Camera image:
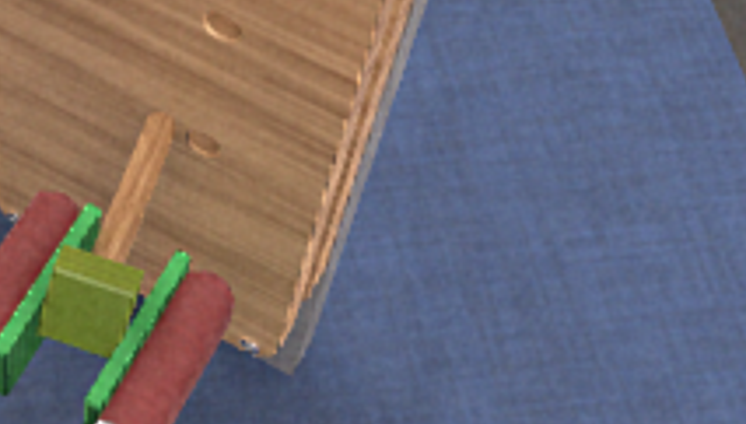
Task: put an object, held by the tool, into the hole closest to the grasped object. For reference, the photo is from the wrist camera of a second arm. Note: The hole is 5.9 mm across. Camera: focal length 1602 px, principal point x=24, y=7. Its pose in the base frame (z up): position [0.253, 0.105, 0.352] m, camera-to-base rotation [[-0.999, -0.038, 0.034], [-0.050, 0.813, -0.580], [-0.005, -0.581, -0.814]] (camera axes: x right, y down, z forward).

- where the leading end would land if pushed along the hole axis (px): x=165, y=119
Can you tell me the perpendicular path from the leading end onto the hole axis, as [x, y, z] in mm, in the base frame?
[-6.5, 3.6, -1.7]
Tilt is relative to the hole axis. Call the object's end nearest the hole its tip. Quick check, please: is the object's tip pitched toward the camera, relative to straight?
No
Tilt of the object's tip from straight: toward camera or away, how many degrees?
Away, 32°
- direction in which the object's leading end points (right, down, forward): [0.26, -0.39, 0.88]
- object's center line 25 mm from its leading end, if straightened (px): x=87, y=238
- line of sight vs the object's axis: 30°
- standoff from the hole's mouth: 1.6 mm
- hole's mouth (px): x=202, y=143
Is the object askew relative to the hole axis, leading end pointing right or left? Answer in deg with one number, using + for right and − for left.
-6
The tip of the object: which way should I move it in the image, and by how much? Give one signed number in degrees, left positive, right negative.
-6°
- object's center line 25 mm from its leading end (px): x=131, y=199
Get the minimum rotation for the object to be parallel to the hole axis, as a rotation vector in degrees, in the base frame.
[-26, 14, -13]
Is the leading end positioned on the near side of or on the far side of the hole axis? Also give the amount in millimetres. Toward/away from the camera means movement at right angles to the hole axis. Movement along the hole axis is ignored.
0.0 mm
